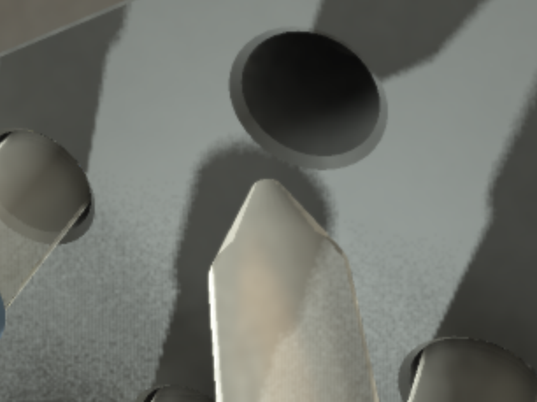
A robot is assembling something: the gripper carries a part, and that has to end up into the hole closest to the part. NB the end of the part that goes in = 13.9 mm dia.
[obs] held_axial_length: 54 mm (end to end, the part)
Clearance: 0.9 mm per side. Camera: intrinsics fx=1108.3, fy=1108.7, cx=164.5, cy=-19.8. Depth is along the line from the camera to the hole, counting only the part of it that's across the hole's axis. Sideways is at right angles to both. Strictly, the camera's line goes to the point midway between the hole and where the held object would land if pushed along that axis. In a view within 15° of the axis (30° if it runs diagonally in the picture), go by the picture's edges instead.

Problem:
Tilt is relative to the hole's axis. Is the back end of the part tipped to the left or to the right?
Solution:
right
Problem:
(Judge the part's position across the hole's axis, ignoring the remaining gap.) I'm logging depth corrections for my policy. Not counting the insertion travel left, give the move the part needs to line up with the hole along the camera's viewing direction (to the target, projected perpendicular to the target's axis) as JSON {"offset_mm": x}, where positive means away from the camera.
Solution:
{"offset_mm": -8.2}
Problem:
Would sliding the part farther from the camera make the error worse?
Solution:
Yes
